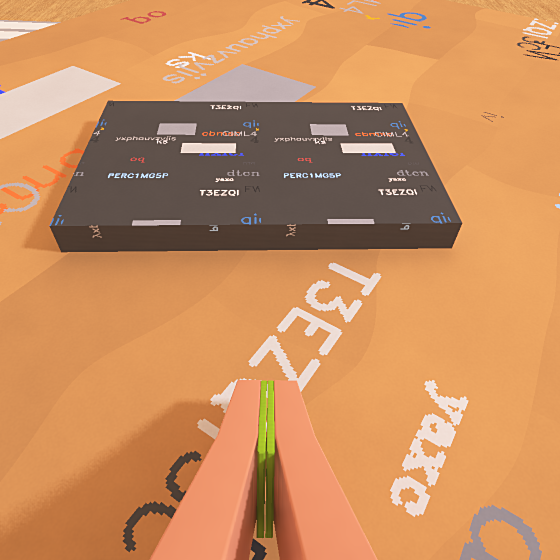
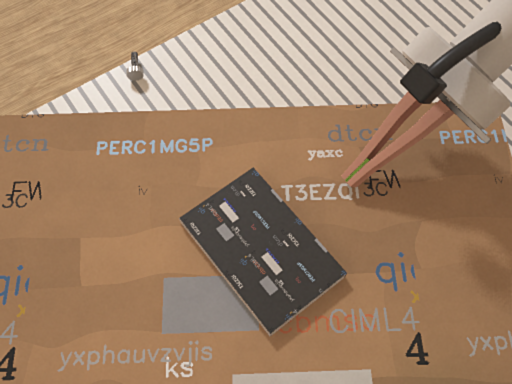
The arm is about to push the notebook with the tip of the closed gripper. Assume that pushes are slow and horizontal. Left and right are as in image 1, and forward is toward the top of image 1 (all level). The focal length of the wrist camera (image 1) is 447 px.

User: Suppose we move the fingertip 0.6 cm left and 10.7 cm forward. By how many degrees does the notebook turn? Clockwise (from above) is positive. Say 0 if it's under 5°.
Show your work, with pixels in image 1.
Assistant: The push goes from (266, 413) to (257, 172).
In image 1, it goes mostly up.
The center of mass is at (259, 165).
The push's line passes through the center of mass.
Pushing up, through the center of mass, slides it with almost no turn.
Answer: 0
